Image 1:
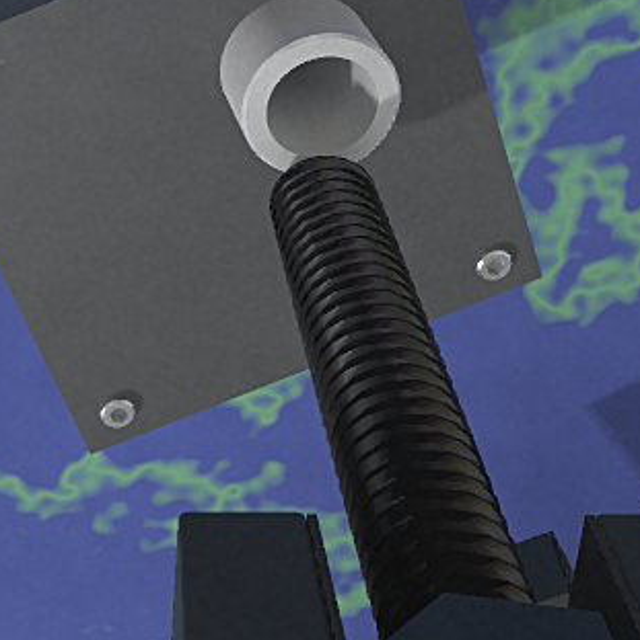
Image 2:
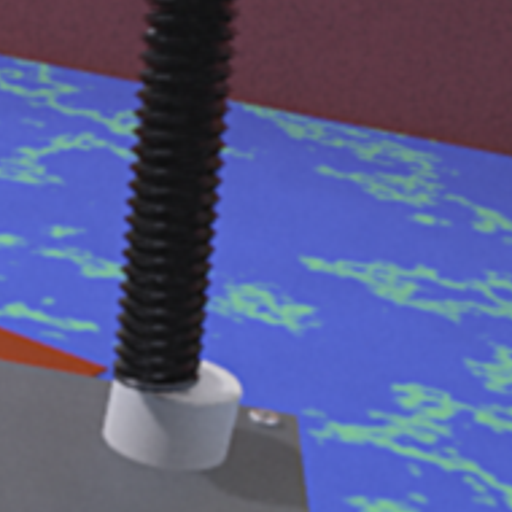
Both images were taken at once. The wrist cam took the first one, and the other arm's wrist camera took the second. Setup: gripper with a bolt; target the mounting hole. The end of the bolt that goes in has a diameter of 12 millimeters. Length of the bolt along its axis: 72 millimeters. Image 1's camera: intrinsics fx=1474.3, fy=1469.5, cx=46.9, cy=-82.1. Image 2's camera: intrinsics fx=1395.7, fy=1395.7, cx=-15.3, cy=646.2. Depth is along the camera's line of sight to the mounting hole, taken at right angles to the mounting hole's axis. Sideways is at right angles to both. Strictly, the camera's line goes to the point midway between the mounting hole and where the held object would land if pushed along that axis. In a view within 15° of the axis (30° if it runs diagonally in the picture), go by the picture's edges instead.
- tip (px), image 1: (322, 199)
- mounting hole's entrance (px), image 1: (322, 107)
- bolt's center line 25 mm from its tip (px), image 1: (369, 348)
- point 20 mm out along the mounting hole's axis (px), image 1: (385, 213)
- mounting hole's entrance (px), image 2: (179, 376)
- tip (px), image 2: (155, 379)
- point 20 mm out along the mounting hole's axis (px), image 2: (212, 234)
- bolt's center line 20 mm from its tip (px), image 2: (170, 225)
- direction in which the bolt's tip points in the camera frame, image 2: [-0.04, 0.87, 0.49]
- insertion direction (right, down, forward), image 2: [-0.14, 0.82, 0.55]
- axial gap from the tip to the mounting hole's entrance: 3 mm
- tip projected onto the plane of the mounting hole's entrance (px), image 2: (151, 397)
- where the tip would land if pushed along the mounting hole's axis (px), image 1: (314, 186)
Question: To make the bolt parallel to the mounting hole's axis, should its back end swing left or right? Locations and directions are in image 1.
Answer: right
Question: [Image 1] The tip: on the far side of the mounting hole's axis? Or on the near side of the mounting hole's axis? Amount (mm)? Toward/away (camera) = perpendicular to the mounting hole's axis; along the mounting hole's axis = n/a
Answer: 9 mm to the far side
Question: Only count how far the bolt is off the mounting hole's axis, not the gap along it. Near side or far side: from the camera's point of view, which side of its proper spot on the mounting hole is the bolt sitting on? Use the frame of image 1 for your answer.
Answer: Far side
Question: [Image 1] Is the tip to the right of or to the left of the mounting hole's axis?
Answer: left
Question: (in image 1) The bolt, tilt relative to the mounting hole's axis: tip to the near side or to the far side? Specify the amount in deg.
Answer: 4° to the far side
